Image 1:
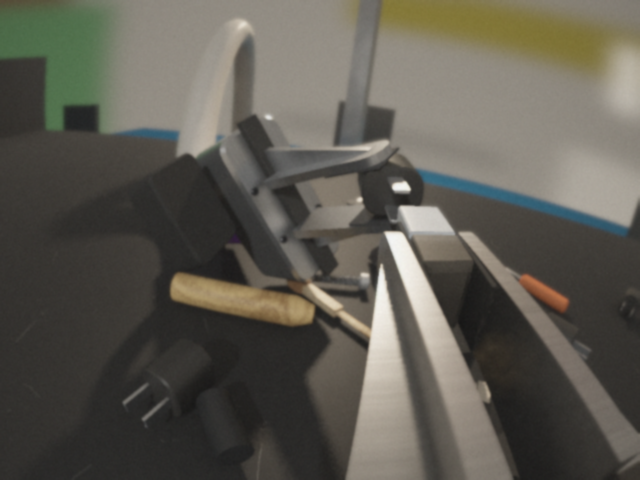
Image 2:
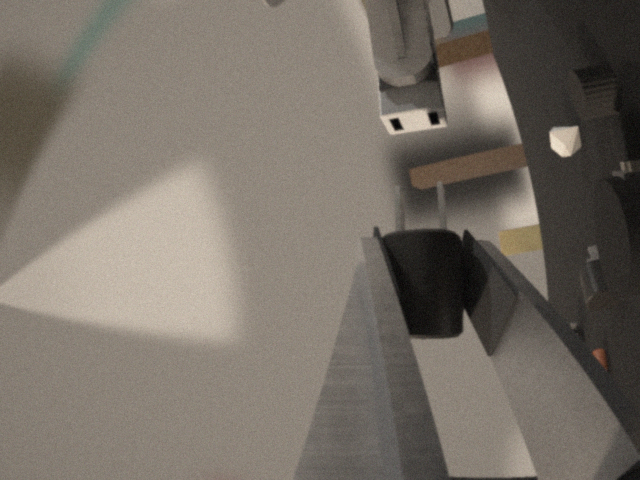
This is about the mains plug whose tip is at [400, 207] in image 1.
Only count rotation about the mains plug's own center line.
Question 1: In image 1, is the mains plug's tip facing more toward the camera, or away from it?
toward
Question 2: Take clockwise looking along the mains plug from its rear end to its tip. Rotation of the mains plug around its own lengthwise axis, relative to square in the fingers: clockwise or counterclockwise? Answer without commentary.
counterclockwise
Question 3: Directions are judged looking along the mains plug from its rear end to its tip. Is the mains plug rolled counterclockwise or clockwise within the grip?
counterclockwise
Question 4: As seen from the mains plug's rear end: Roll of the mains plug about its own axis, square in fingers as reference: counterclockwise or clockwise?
counterclockwise
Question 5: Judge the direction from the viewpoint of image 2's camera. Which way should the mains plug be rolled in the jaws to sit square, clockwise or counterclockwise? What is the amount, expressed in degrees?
clockwise, 27°
